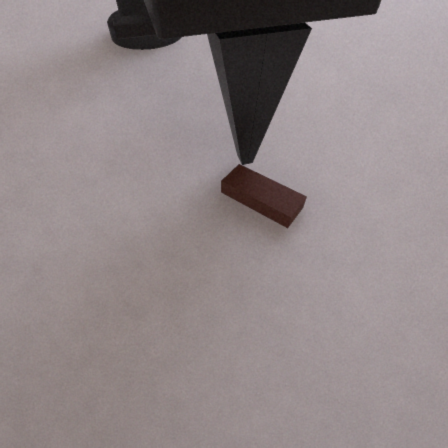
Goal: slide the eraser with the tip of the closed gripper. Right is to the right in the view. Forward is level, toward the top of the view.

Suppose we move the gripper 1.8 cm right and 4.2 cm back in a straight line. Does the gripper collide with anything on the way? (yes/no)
yes
